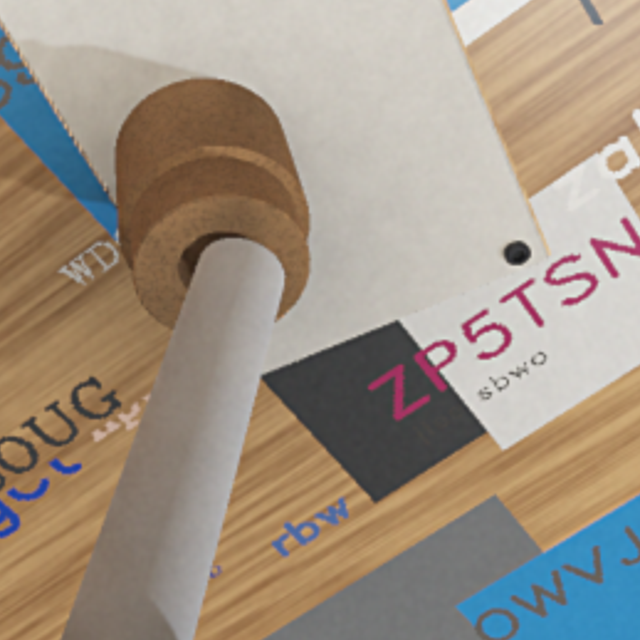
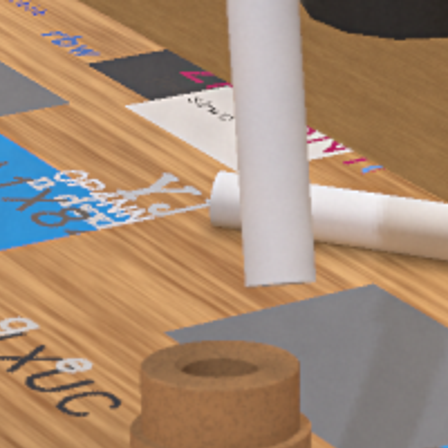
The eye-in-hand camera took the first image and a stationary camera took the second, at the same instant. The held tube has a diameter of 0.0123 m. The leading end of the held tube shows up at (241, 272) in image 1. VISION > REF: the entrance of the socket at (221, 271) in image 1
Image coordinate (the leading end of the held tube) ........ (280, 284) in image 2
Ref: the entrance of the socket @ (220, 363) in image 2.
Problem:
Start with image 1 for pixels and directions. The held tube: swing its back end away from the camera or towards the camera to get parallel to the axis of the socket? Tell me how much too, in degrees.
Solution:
Towards, 1°
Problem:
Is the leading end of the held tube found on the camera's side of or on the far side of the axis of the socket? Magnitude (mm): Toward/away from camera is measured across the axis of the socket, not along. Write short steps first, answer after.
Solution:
Image 1: tip at (241, 272), socket at (221, 271)
Image 2: tip at (280, 284), socket at (220, 363)
Let g be the gap along the axis, d the offset away from image 1's camera, and s the offset to the right in image 1
s ≈ 2.9 mm
In image 1 it looks 0.6 mm out along the axis: 0.61 g + 0.79 d - 0.01 s = 0.6
In image 2 it looks 13.5 mm out along the axis: 0.95 g - 0.04 d - 0.3 s = 13.5
Solving: g = 14.7 mm, d = -10.5 mm
Final answer: Camera's side, 10.5 mm
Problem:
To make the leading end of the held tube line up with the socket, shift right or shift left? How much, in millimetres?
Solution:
Left, 2.9 mm
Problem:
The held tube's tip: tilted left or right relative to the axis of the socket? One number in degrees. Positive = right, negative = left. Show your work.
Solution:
Tip at (241, 272)
50 mm back along its center line: (144, 584)
If it were straight, that would be at (306, 580)
The difference has a component of 161.2 px left
At about 9.85 px/mm, that's 161.2 / 9.85 = 16.4 mm
Its back end leans asin(16.4 / 50) = 19° that way, so its tip points right
Final answer: 19
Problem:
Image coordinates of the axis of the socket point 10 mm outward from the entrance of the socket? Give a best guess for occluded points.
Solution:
(229, 312)
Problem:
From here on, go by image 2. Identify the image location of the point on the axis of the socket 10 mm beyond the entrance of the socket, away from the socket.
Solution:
(219, 308)
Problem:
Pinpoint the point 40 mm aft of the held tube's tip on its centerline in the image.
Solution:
(265, 48)
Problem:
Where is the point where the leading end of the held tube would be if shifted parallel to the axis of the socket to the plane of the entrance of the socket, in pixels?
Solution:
(280, 365)
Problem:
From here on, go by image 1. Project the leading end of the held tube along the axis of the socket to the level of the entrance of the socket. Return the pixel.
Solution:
(229, 214)
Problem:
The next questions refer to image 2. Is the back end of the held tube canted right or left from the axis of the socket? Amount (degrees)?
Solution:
Left, 4°
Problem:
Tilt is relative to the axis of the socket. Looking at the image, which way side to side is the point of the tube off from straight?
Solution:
Right
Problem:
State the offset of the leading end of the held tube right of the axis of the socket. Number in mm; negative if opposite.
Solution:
10.7
